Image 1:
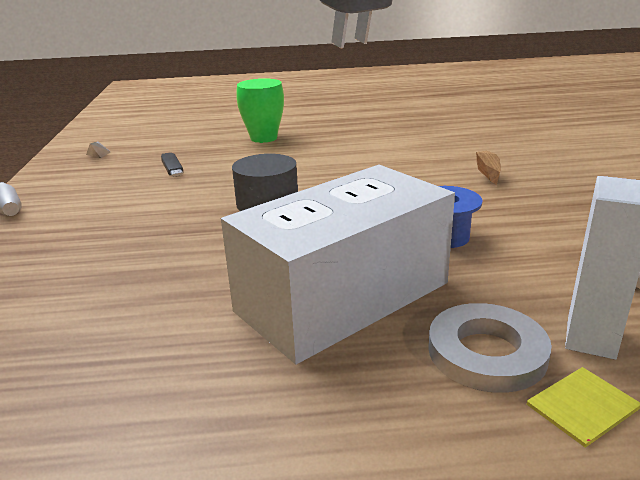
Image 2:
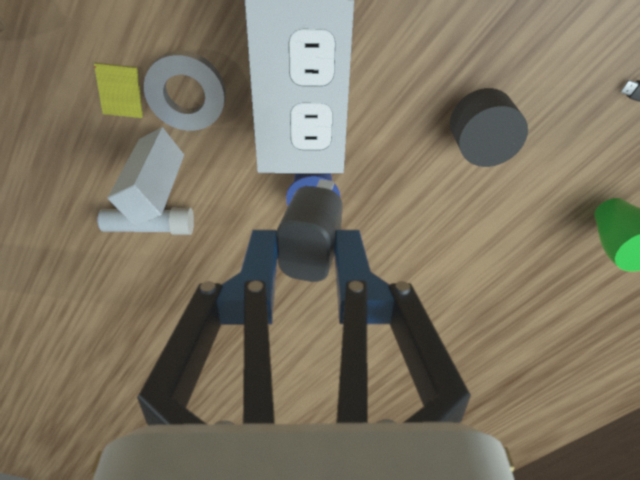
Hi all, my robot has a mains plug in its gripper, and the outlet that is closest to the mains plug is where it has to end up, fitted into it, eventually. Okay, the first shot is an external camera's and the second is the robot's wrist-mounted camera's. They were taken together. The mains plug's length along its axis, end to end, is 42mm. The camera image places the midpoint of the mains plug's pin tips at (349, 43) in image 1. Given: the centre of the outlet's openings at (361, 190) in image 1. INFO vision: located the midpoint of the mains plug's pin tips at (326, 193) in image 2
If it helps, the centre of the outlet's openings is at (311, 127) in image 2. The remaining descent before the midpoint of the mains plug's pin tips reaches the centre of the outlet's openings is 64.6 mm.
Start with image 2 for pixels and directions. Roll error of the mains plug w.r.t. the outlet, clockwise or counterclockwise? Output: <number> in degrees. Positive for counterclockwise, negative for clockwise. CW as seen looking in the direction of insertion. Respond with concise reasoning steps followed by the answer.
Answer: Across its tip, its midline runs from (319, 192) to (333, 194)
Matched to the outlet, that would run from (319, 192) to (333, 194)
So it's rolled about 0°
=> 0
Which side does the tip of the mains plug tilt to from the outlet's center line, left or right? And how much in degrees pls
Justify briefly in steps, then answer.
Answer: Tip at (326, 193)
30 mm back along its center line: (310, 235)
If it were straight, that would be at (329, 237)
The difference has a component of 18.9 px left
At about 2.55 px/mm, that's 18.9 / 2.55 = 7.4 mm
Its back end leans asin(7.4 / 30) = 14° that way, so its tip points right
=> right, 14 deg
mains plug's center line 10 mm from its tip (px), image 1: (352, 19)
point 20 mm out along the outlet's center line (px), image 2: (311, 145)
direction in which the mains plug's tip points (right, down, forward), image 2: [0.23, -0.62, 0.75]
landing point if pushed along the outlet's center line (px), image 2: (322, 125)
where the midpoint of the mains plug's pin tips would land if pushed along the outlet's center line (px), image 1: (350, 187)
